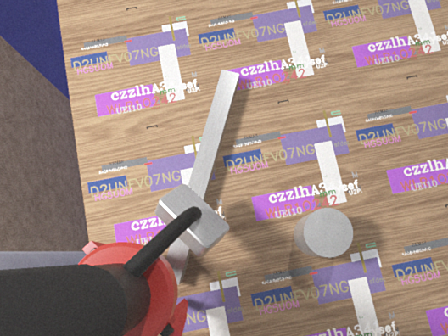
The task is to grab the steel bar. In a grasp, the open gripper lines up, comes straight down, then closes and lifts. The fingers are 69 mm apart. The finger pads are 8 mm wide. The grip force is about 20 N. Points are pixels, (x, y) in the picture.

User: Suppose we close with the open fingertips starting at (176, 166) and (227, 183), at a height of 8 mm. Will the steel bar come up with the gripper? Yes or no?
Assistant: Yes
